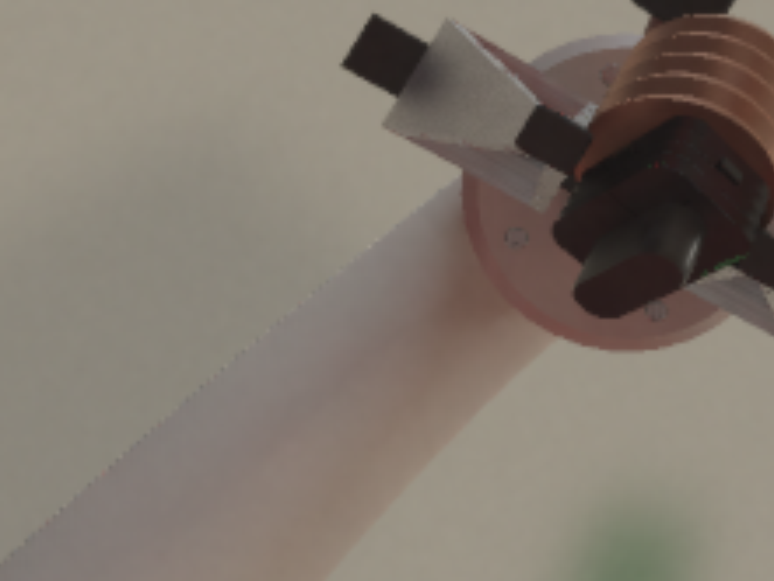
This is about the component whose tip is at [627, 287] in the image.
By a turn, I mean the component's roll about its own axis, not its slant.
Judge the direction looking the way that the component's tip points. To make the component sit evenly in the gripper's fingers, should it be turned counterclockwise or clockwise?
Clockwise
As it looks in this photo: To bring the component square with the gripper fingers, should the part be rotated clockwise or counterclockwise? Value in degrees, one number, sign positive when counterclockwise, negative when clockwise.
18.7
